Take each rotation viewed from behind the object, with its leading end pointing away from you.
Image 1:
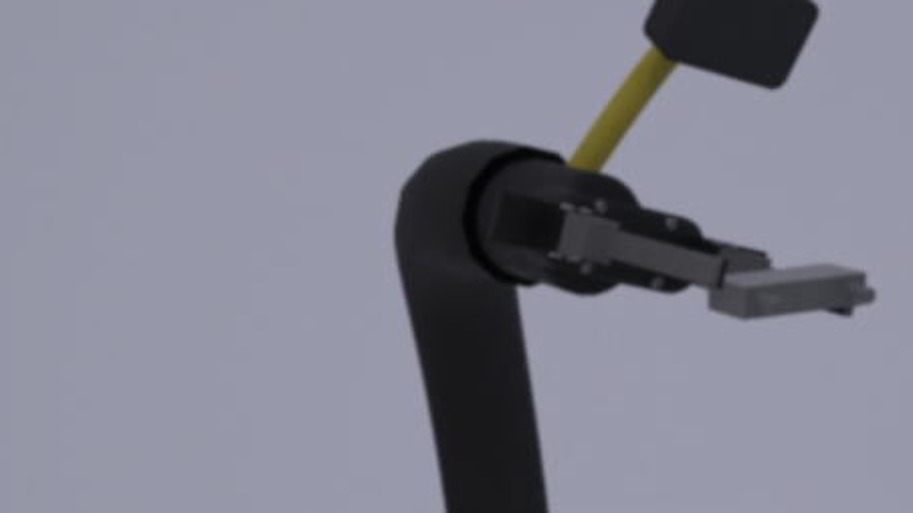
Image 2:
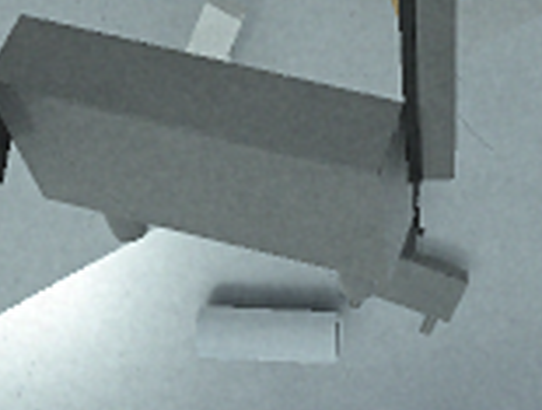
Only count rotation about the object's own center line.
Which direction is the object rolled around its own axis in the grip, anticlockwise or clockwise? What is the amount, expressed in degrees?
clockwise, 16°
